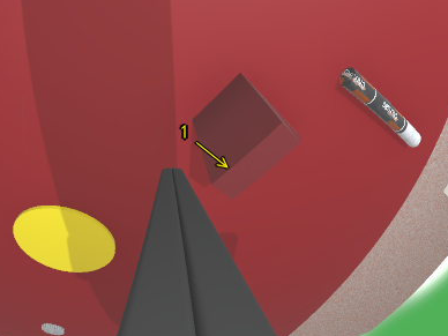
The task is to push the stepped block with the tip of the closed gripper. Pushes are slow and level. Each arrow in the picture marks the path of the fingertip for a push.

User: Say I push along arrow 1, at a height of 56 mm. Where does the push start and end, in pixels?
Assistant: From (196, 142) to (227, 167)

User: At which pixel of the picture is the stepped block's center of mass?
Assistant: (245, 132)

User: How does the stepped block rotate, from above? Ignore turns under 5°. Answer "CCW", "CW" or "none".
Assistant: CCW
